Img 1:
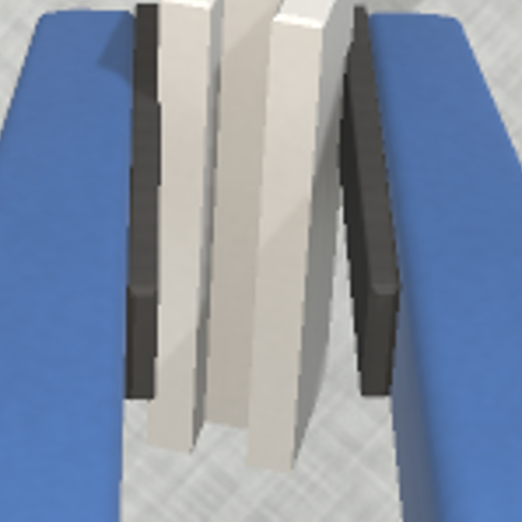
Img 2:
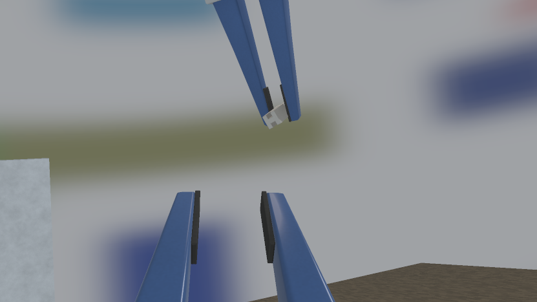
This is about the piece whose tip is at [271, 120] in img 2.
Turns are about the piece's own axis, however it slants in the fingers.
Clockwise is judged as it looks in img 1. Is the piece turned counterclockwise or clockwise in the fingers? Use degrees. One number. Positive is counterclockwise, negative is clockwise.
-16
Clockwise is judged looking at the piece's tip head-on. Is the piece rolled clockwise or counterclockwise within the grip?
Counterclockwise
